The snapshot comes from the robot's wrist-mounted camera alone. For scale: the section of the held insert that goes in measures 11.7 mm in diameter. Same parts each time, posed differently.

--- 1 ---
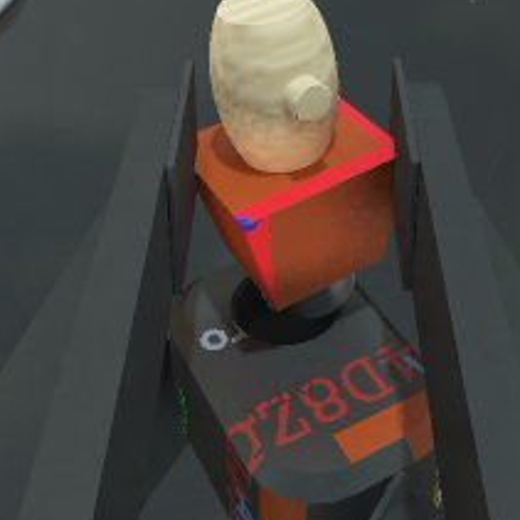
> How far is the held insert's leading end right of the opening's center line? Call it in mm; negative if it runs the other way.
+2.8
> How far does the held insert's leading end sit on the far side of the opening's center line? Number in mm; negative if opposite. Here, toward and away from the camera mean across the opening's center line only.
+0.7
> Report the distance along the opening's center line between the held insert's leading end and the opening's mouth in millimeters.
1.7 mm

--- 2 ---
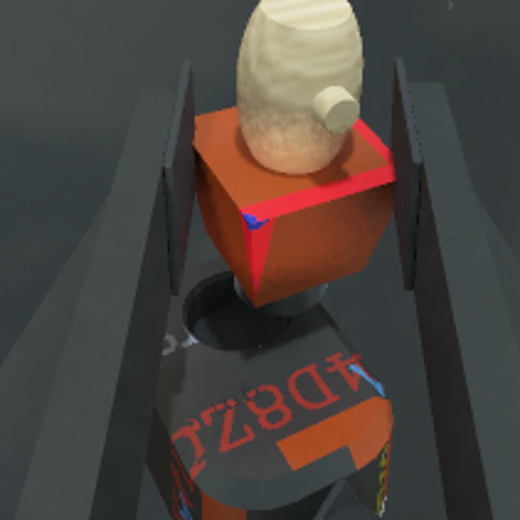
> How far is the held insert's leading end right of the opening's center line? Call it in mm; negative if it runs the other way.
+5.2
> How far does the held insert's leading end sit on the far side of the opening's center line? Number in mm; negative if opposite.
+0.8
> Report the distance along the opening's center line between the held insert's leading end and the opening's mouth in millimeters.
3.1 mm

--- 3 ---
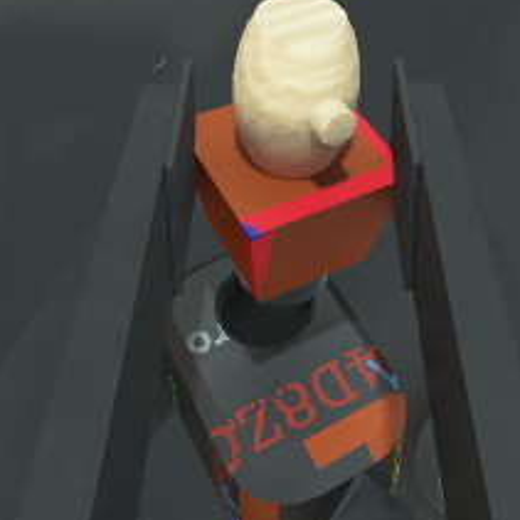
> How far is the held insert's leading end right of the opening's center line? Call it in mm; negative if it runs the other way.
+2.5
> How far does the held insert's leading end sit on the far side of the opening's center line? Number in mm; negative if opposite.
-3.6
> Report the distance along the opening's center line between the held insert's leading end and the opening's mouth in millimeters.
11.8 mm

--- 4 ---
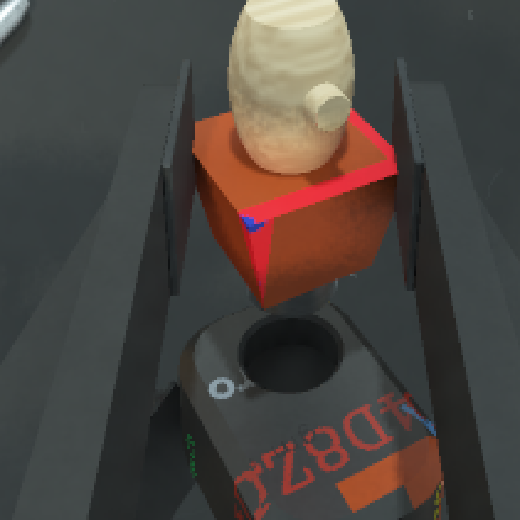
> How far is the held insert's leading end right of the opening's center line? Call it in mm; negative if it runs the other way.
0.0
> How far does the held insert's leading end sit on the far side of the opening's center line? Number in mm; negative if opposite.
0.0
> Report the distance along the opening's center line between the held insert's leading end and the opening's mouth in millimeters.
11.2 mm

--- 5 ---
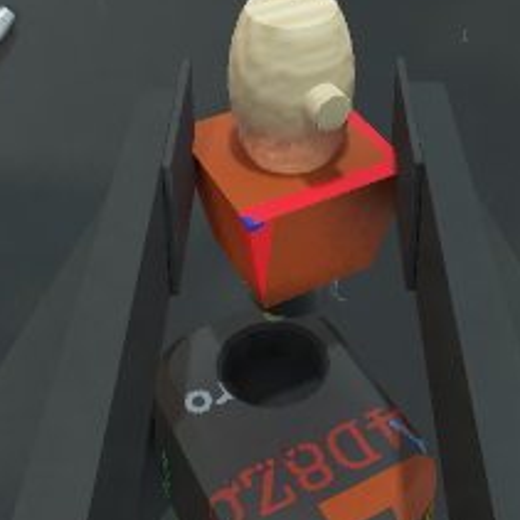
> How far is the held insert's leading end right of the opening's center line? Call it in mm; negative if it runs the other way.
+2.1
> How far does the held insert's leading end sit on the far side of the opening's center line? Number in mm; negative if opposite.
+6.0
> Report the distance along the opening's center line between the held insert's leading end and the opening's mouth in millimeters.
6.8 mm

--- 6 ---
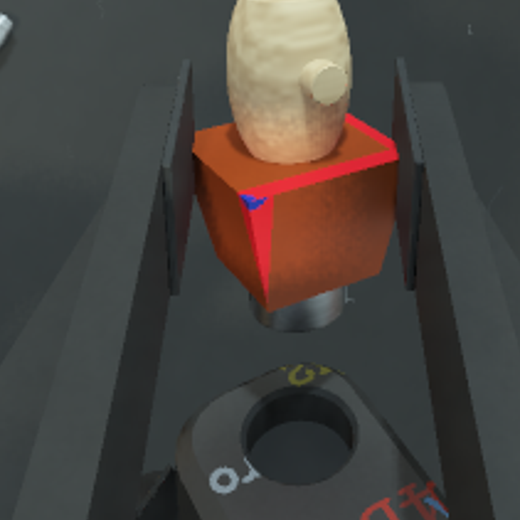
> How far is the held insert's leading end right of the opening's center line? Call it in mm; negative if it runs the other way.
-0.3
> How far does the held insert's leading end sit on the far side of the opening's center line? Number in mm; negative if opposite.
+8.9
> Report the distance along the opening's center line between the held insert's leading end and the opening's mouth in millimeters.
11.1 mm
